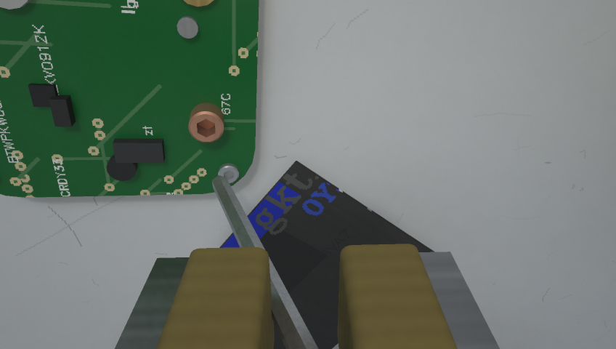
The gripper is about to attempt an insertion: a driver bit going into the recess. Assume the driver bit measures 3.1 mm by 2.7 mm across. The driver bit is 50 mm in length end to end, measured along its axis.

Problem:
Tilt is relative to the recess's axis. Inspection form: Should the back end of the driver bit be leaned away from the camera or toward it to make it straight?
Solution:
The back end should be leaned 6° away from the camera.

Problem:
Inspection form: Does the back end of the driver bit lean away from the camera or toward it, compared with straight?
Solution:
The back end leans 6° toward the camera.

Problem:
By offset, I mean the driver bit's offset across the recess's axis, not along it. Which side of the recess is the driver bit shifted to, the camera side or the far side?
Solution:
The far side, 7.9 mm.

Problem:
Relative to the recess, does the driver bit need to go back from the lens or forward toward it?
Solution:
Forward toward the lens, 7.9 mm.

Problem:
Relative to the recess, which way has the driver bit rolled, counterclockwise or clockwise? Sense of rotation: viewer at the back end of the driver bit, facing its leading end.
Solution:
counterclockwise

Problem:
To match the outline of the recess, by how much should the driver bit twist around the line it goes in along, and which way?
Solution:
Clockwise, 6°.

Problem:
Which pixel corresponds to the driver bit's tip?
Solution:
(219, 182)

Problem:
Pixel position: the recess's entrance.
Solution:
(206, 128)

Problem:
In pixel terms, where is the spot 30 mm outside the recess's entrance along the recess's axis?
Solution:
(194, 228)

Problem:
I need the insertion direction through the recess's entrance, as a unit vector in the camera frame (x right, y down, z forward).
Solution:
[-0.17, -0.50, 0.85]

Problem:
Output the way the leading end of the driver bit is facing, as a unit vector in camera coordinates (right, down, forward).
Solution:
[-0.40, -0.40, 0.83]

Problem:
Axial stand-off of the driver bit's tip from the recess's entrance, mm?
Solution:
5.9 mm

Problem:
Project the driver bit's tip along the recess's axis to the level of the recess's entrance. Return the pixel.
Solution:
(219, 166)

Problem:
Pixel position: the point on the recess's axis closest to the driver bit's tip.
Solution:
(204, 142)
